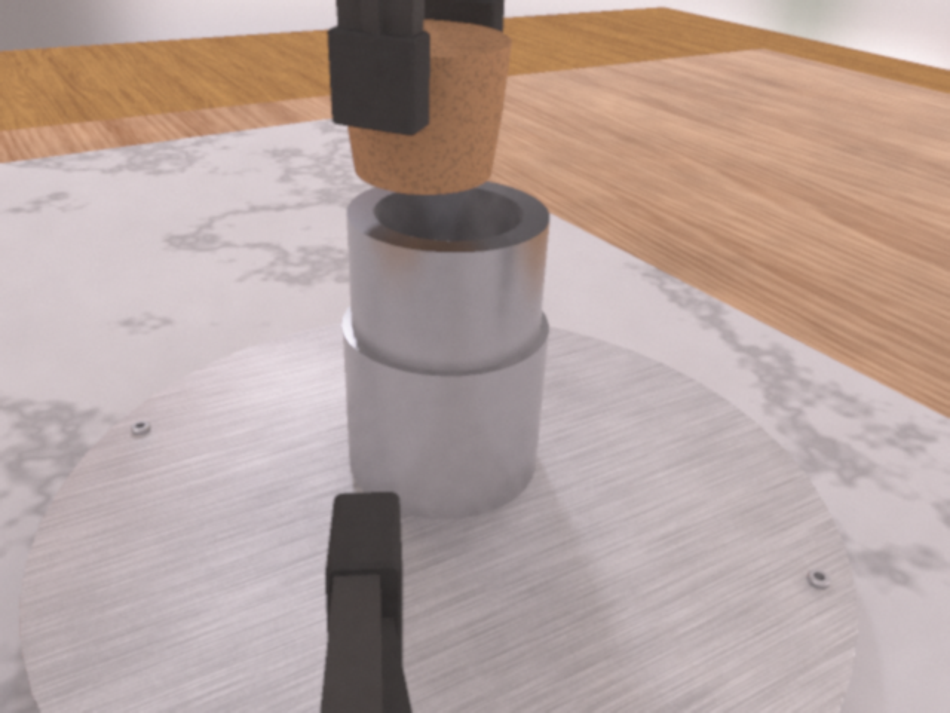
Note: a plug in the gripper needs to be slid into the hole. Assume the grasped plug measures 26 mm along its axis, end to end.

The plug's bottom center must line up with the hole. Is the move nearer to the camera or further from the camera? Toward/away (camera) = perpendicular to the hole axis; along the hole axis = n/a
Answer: Further
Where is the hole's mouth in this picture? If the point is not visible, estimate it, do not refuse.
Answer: (448, 211)
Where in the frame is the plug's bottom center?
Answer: (423, 169)
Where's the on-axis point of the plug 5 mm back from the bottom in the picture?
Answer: (423, 145)
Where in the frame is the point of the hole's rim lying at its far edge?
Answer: (448, 185)
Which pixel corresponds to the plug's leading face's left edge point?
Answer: (354, 167)
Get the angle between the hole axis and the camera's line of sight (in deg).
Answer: 69
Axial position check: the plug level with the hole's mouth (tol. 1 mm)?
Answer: No
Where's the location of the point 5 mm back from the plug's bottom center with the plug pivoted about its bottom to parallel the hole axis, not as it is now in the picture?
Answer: (423, 144)
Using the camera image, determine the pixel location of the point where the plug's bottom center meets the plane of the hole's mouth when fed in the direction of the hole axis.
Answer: (423, 214)
